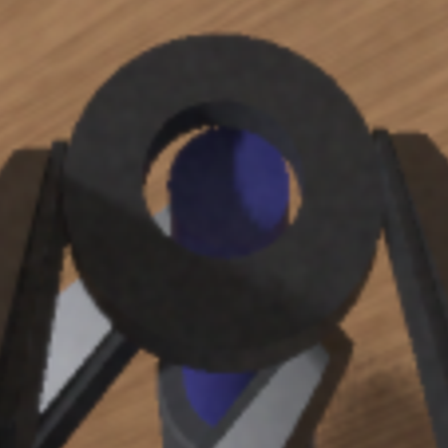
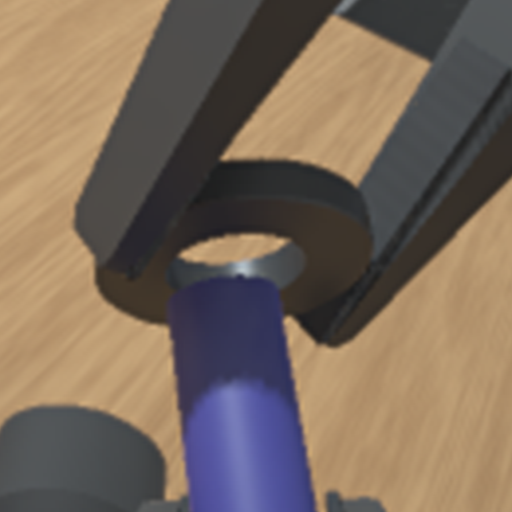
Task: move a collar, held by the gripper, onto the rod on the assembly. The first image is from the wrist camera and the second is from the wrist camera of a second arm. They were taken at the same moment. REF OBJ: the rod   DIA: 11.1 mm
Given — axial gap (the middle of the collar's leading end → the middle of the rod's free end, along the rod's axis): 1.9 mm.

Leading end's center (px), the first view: (221, 201)
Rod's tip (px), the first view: (228, 183)
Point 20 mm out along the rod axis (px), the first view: (223, 50)
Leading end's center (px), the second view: (236, 269)
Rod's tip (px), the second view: (222, 299)
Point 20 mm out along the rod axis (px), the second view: (196, 122)
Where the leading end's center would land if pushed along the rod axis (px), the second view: (238, 288)
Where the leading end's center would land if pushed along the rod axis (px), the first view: (222, 212)
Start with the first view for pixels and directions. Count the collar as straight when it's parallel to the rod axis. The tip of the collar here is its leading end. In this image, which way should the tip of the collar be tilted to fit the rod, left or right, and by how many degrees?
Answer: Right, 3 degrees
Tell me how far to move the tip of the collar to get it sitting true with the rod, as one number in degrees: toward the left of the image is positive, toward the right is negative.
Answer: -3°
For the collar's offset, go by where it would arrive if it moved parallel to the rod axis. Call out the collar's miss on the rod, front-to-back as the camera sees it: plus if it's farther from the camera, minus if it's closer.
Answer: -2.6 mm
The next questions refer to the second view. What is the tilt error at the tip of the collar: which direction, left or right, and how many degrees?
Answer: Left, 2°
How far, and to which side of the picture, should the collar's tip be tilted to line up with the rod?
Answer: 2° to the right
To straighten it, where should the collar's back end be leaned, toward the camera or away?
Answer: It should be leaned toward the camera.
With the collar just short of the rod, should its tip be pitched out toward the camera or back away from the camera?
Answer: Back away from the camera
